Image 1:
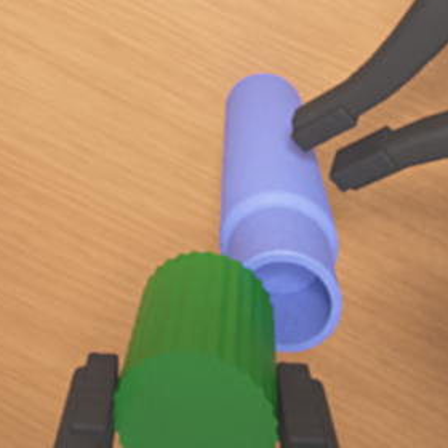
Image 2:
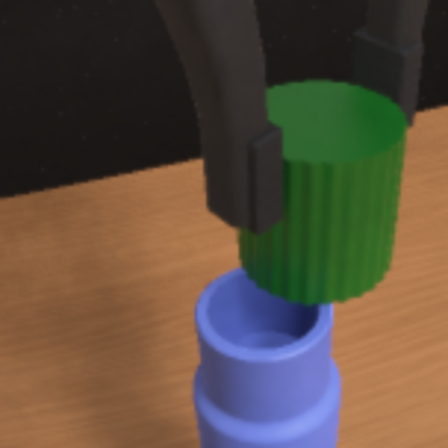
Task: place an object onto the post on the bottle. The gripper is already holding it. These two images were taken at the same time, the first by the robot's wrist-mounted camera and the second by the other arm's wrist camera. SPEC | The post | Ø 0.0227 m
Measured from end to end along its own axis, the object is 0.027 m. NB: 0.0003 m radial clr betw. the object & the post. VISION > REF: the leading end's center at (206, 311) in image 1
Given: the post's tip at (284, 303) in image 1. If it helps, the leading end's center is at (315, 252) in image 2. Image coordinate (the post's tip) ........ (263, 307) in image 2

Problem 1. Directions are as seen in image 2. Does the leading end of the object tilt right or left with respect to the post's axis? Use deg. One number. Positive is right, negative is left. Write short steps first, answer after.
Leading end at (315, 252)
20 mm back along its center line: (319, 156)
If it were straight, that would be at (316, 158)
The difference has a component of 3.0 px right
At about 6.19 px/mm, that's 3.0 / 6.19 = 0.5 mm
Its rear end leans asin(0.5 / 20) = 1° that way, so its leading end points left
=> -1
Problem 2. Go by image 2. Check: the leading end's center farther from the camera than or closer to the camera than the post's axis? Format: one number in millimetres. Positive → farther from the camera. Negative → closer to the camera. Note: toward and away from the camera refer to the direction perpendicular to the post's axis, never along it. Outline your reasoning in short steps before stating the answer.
Image 2: leading end at (315, 252), post at (263, 307)
Image 1: leading end at (206, 311), post at (284, 303)
Let g be the gap along the axis, d the offset away from image 2's camera, and s the offset to the right in image 2
s ≈ 8.9 mm
In image 2 it looks 9.3 mm out along the axis: 0.71 g + 0.71 d - 0.04 s = 9.3
In image 1 it looks -15.7 mm across the axis (right is positive): -0.79 d - 0.61 s = -15.7
Solving: g = 0.6 mm, d = 13.0 mm
=> 13.0
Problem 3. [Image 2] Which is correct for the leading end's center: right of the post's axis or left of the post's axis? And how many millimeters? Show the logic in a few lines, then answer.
Leading end at (315, 252), post at (263, 307)
Gap along the axis ≈ 0.6 mm
Pushed straight on, it lands at (315, 255)
Its miss has a component of 52.1 px right
Scale that way ≈ 5.87 px/mm
Offset = 52.1 / 5.87 = 8.9 mm
=> Right, 8.9 mm
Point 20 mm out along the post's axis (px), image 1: (292, 382)
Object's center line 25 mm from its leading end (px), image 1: (194, 414)
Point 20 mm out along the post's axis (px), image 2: (259, 211)
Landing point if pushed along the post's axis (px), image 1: (206, 309)
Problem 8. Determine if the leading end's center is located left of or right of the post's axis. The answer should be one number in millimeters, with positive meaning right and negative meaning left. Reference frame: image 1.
-15.6
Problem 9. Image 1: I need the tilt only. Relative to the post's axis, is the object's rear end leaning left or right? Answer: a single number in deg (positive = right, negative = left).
-2
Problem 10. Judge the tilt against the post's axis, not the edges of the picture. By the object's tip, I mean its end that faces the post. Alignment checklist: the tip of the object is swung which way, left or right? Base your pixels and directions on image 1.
right
